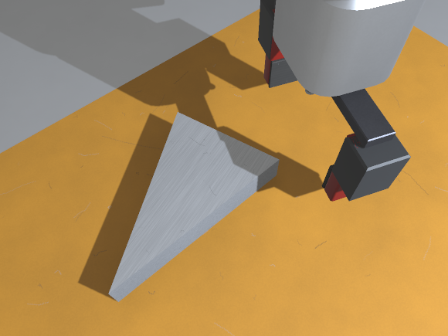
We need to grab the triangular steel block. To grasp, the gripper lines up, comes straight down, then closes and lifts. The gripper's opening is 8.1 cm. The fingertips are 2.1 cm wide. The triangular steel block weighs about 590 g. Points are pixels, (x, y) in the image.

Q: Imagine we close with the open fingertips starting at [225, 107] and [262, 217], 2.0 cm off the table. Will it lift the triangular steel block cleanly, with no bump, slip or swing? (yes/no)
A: no
